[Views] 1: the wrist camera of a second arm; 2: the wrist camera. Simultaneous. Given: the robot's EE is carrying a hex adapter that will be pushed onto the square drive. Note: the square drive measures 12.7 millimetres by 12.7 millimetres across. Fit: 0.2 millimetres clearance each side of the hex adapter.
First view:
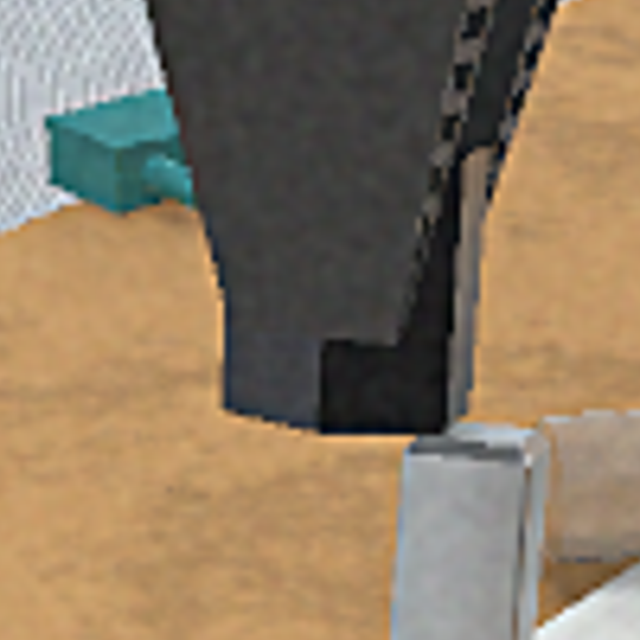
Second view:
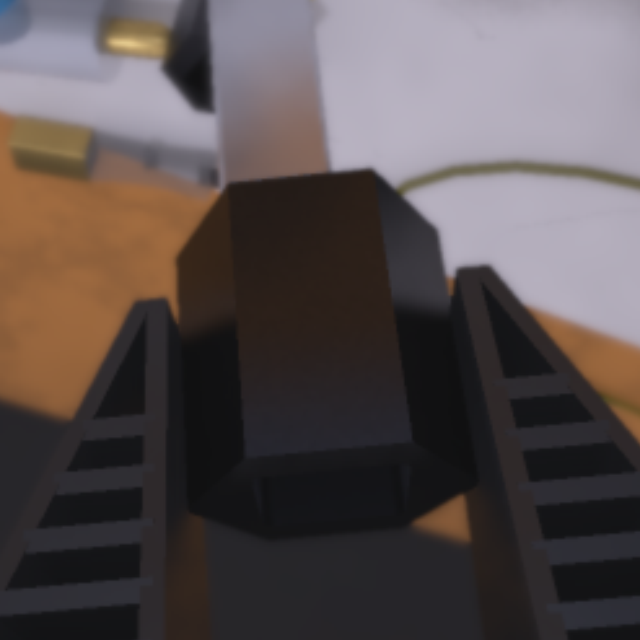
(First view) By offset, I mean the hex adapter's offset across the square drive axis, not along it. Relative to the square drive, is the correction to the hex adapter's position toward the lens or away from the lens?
Toward the lens
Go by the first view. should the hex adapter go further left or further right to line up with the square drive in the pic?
further right
